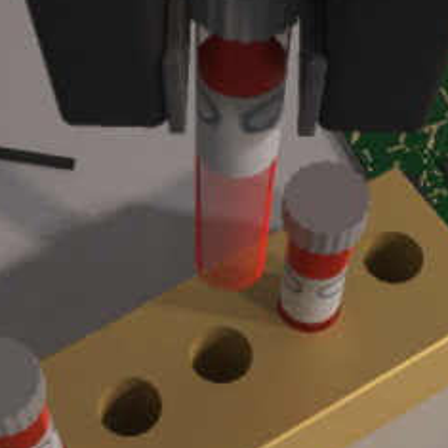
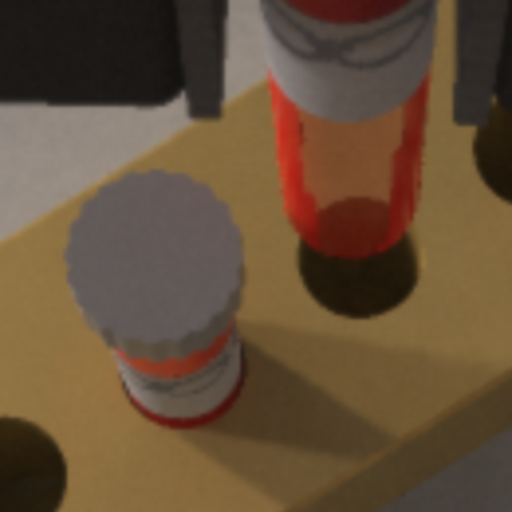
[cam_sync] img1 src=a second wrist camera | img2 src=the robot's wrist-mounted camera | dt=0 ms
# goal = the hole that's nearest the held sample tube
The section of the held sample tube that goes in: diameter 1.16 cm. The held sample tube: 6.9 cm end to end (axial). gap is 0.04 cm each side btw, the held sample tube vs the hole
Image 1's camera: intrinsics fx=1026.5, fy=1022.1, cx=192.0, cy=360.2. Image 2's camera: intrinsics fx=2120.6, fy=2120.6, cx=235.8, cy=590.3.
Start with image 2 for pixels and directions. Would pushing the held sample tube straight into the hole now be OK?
Not yet. Move the held sample tube 1.2 mm right and 3.3 mm farther from the camera. Then push it straight in.
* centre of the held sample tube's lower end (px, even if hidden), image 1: (229, 264)
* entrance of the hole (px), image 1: (221, 354)
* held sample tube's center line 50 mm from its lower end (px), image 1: (241, 65)
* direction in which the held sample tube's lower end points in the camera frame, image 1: [0.00, 0.42, 0.91]
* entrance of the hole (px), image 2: (360, 257)
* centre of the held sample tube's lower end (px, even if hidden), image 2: (351, 195)
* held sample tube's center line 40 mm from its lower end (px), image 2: (349, 4)
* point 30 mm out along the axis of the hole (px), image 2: (367, 156)
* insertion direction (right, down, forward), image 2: [0.04, 0.13, 0.99]
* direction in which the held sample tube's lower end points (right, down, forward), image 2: [0.06, 0.13, 0.99]
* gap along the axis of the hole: 29.4 mm
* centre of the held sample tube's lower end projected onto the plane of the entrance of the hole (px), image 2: (345, 289)
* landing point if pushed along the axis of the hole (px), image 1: (228, 339)
